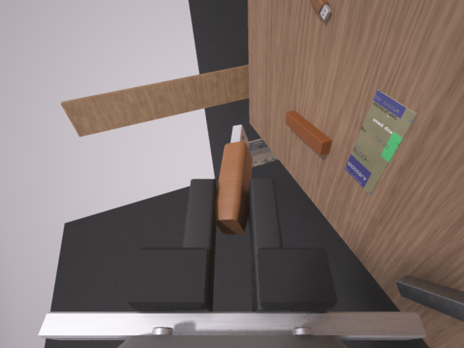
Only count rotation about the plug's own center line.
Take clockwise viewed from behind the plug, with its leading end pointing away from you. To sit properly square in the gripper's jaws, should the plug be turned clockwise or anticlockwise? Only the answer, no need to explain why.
clockwise

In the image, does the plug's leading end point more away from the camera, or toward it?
away

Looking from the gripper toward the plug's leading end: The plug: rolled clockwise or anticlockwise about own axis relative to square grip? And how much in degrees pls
anticlockwise, 18°

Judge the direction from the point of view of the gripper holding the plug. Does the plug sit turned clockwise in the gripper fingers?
no
